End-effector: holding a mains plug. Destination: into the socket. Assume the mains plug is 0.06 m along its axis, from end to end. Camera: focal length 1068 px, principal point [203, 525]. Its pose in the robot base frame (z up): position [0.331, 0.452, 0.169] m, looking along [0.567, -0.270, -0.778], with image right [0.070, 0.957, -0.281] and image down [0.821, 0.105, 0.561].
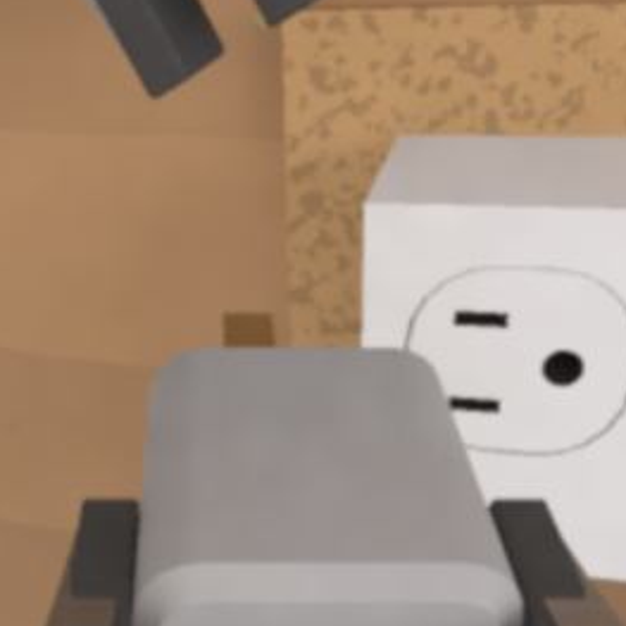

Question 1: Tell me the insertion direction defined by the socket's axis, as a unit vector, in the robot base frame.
[0.00, 0.00, -1.00]
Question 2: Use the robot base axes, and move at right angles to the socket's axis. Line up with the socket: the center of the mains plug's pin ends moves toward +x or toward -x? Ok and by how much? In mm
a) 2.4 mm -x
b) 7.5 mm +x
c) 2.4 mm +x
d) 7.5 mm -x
c
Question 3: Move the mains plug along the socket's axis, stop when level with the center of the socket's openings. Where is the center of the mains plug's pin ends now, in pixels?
[296, 336]
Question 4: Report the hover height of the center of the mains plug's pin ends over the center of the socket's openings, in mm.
7.6 mm
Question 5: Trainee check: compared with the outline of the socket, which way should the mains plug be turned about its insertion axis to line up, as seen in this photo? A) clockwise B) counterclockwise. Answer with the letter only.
B
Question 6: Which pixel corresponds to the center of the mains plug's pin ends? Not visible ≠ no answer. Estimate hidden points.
[284, 360]
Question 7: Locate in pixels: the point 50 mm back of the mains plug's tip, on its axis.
[315, 602]
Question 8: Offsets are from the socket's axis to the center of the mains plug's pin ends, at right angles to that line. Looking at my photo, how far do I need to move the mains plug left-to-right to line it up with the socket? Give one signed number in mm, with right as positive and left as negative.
+29.6 mm
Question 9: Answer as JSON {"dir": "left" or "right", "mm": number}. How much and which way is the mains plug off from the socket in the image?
{"dir": "left", "mm": 29.6}
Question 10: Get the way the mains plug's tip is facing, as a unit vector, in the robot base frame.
[-0.03, -0.28, -0.96]
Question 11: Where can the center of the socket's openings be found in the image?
[516, 365]
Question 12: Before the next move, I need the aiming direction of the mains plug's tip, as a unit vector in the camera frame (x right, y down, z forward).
[0.00, -0.59, 0.81]
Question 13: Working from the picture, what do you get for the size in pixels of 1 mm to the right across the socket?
7.7
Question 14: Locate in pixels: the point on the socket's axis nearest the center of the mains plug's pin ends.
[513, 392]
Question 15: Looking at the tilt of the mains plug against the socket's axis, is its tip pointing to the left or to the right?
Left
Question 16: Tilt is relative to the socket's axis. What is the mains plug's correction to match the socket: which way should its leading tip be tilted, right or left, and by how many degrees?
Right, 16.2 degrees
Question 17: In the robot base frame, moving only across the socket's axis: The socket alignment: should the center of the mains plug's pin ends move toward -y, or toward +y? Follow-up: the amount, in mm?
+y, 29.9 mm
